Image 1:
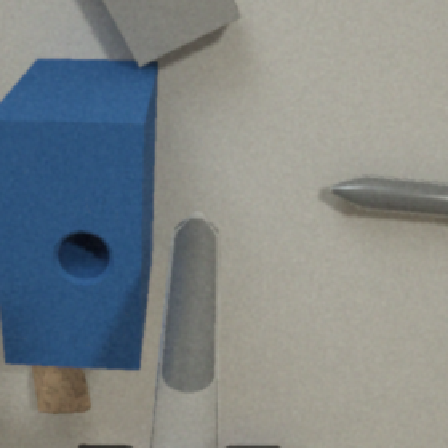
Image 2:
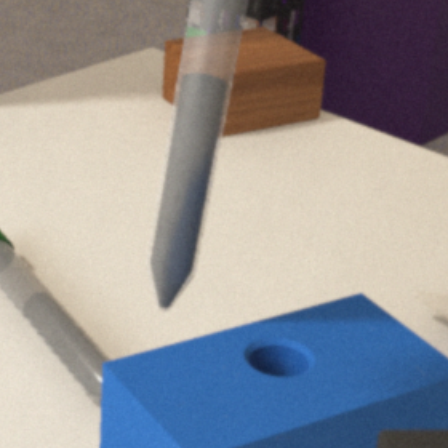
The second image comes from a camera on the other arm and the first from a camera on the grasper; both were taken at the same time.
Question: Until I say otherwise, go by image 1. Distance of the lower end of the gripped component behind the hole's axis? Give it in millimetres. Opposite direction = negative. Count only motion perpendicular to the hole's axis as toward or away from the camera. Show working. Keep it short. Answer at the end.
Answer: Image 1: tip at x=197, y=216, hole at x=82, y=258
Image 2: tip at x=163, y=308, hole at x=279, y=357
Let g be the gap along the axis, d the offset away from image 1's camera, and s the offset to the right in image 1
s ≈ 27.0 mm
In image 1 it looks -17.8 mm out along the axis: 0.48 g + 0.87 d - 0.12 s = -17.8
In image 2 it looks 8.2 mm out along the axis: 0.84 g + 0.27 d + 0.46 s = 8.2
Solving: g = 0.4 mm, d = -17.0 mm
Answer: -17.0
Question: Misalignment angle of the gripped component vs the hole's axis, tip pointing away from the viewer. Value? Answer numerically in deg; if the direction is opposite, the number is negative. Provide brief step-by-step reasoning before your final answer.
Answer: If it were straight, the gripped component would be seen about 25° from end-on
It's seen about 31° from end-on
Its back end leans 31 - 25 = 6° away from the viewer, so its tip points toward the viewer
Answer: -6
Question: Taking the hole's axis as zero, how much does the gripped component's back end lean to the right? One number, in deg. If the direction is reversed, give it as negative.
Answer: -1
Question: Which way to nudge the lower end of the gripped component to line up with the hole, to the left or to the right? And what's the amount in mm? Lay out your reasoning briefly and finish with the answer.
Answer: Tip at x=197, y=216, hole at x=82, y=258
Gap along the axis ≈ 0.3 mm
Pushed straight in, it lands at x=197, y=216
Its miss has a component of 106.5 px to the right
Scale that way ≈ 3.94 px/mm
Offset = 106.5 / 3.94 = 27.0 mm
Answer: left, 27.0 mm
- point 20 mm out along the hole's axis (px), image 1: x=71, y=298
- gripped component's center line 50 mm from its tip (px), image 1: x=189, y=347
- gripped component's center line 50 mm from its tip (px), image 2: x=199, y=112
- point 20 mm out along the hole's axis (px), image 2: x=287, y=279
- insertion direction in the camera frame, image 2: [-0.05, 0.90, 0.43]
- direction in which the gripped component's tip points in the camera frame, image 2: [-0.16, 0.91, 0.39]
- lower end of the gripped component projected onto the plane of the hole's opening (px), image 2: x=163, y=309
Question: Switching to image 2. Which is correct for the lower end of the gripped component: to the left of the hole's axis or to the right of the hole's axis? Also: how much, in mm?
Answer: left, 27.4 mm
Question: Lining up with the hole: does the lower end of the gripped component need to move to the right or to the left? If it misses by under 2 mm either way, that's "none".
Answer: right
